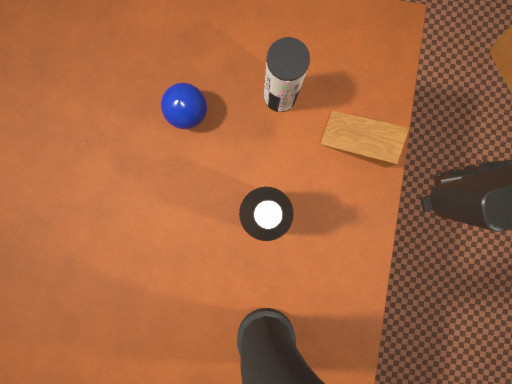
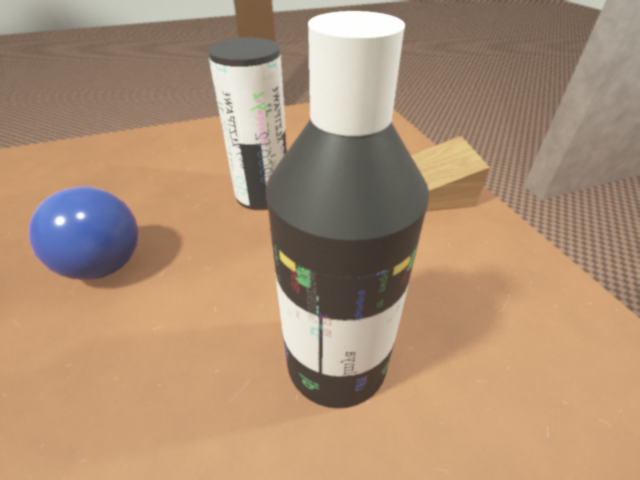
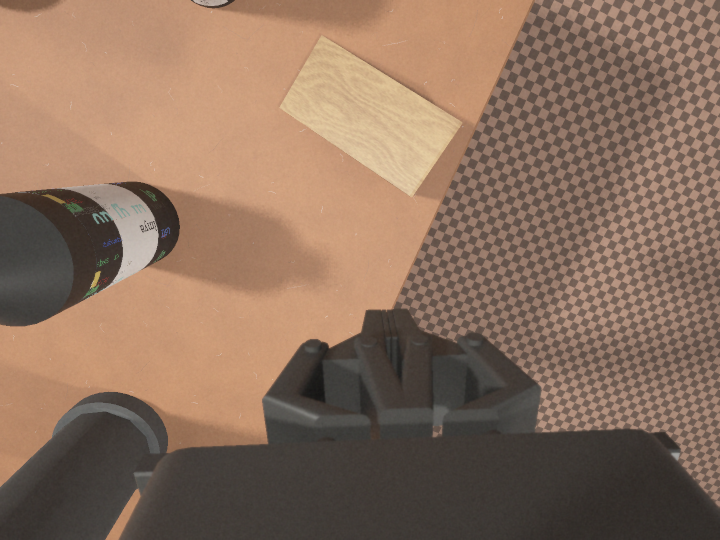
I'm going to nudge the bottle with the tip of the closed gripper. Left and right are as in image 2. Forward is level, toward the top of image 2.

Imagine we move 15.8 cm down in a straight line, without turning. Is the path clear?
Yes.
